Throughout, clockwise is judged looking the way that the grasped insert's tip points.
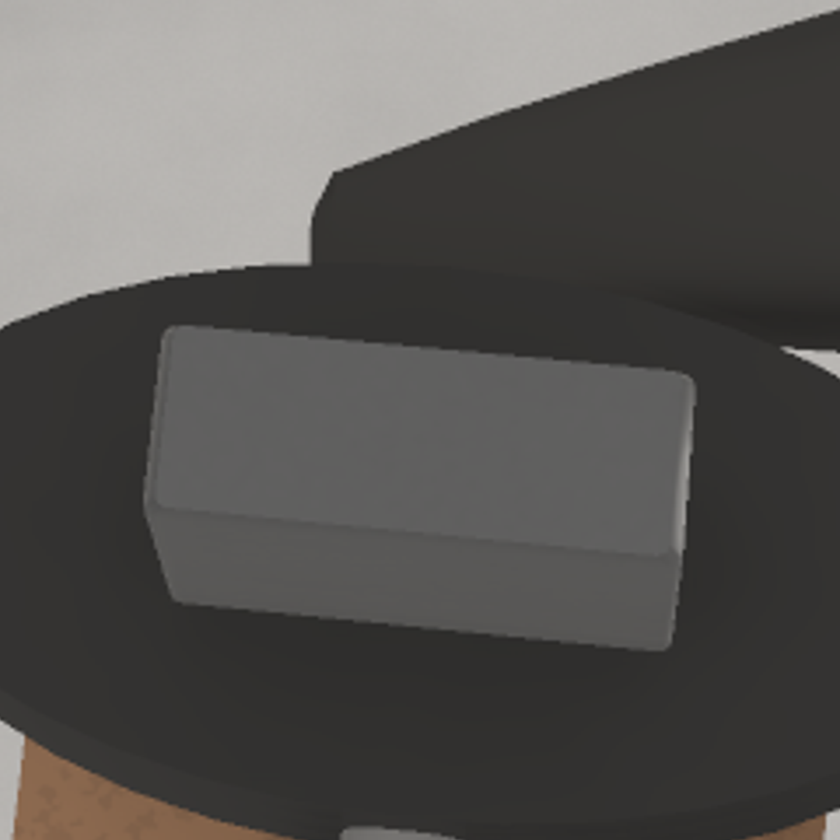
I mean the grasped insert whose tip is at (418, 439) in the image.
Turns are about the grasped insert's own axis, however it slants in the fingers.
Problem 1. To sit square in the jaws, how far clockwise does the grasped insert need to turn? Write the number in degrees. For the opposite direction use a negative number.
4
